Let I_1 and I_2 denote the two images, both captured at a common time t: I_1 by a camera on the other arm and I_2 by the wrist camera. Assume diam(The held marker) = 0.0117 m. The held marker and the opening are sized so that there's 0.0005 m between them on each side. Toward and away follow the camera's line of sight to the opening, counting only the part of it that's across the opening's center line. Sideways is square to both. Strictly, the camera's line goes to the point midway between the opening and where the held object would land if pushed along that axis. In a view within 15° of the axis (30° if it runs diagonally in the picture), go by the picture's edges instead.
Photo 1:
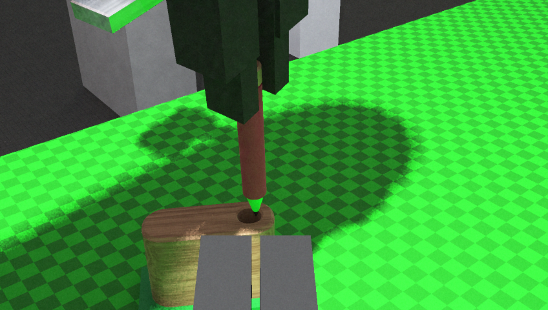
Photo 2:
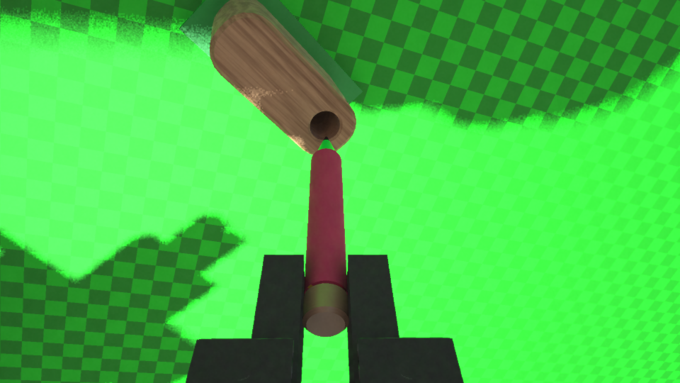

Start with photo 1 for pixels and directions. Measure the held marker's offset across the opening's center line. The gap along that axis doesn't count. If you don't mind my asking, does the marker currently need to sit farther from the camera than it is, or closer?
farther
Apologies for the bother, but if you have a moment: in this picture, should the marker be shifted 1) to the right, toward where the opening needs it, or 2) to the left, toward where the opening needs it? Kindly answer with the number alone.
2
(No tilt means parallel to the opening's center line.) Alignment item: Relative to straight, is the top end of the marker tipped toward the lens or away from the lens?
The top end is tipped 12° toward the lens.
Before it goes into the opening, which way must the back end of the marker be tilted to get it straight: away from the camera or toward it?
The back end must be tilted 12° away from the camera.
